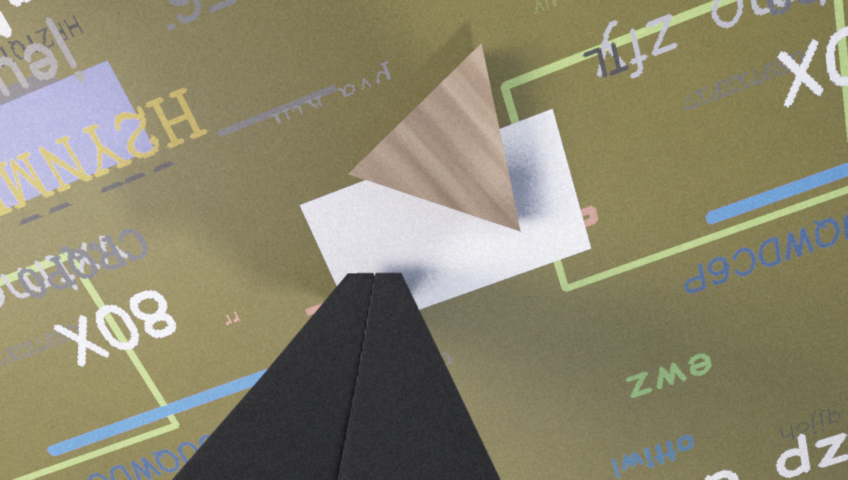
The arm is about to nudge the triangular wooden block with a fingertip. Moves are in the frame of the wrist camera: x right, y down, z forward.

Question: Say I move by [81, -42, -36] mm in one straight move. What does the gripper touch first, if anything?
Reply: Nothing

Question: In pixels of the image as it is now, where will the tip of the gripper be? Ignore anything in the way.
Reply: [785, 93]
